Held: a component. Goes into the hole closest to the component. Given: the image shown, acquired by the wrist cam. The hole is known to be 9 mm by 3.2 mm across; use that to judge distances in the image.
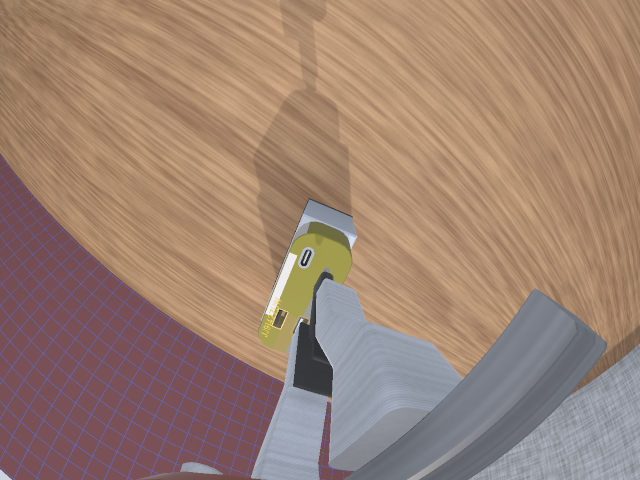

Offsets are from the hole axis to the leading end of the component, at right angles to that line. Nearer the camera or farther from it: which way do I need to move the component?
Nearer the camera.

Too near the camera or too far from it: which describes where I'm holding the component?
Too far from it.

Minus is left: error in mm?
9 mm
